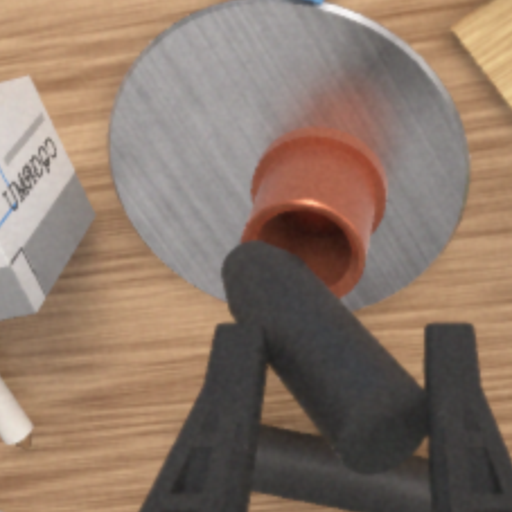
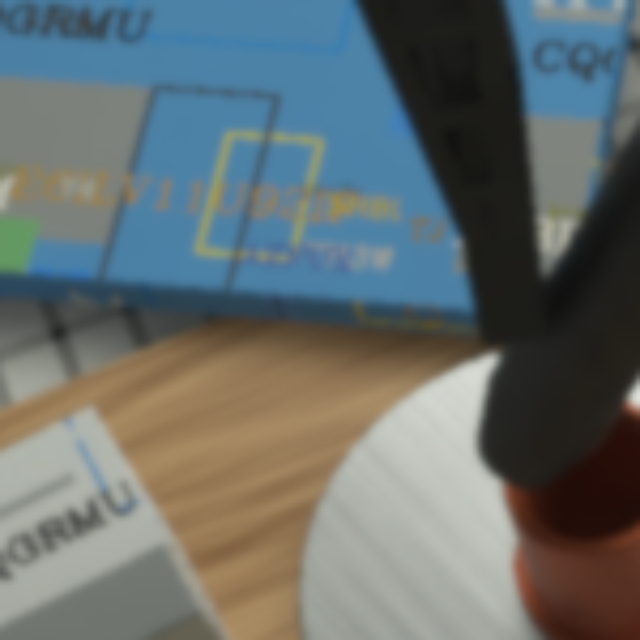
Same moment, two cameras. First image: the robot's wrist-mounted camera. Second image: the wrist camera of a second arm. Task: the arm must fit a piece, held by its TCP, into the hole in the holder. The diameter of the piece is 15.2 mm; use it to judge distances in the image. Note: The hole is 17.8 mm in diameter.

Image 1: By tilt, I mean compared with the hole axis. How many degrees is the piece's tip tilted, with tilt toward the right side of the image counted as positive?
-31°
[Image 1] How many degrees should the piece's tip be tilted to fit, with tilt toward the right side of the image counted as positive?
31°
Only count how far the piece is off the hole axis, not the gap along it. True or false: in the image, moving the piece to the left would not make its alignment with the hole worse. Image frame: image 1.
False
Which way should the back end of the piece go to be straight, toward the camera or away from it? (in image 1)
Away from the camera, by 14°.
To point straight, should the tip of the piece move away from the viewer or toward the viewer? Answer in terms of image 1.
toward
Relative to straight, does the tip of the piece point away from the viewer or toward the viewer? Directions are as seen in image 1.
away
